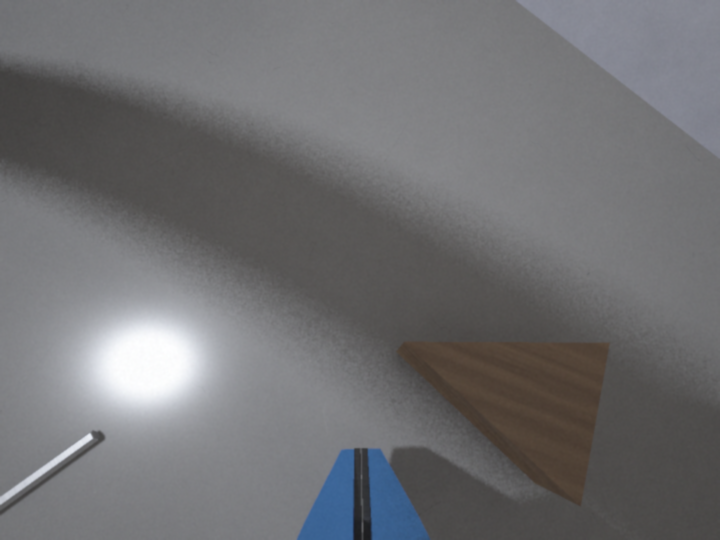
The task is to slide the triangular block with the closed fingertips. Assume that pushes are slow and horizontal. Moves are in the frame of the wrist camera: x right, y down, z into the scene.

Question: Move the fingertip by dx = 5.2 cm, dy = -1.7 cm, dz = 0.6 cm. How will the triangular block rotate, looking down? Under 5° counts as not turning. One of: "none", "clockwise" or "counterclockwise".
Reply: none

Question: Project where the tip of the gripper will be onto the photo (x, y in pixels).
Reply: (502, 404)

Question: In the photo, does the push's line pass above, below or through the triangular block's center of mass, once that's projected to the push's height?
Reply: Through it
